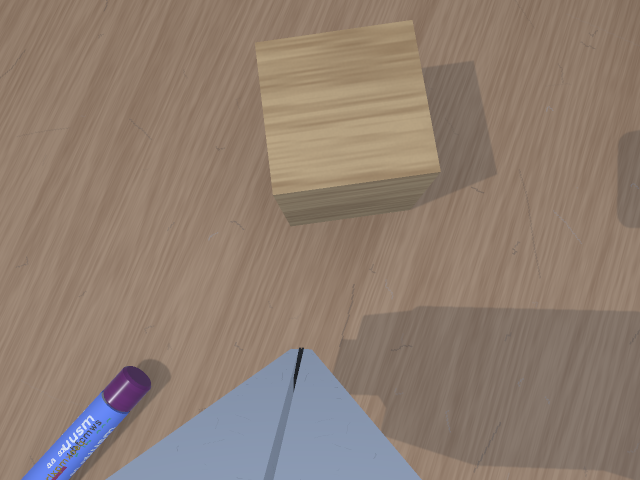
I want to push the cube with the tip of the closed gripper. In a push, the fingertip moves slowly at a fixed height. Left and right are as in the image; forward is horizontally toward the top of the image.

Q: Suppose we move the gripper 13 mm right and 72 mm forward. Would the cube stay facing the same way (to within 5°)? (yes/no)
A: yes

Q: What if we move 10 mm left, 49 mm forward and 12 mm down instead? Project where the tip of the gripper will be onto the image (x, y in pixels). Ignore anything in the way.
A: (278, 224)
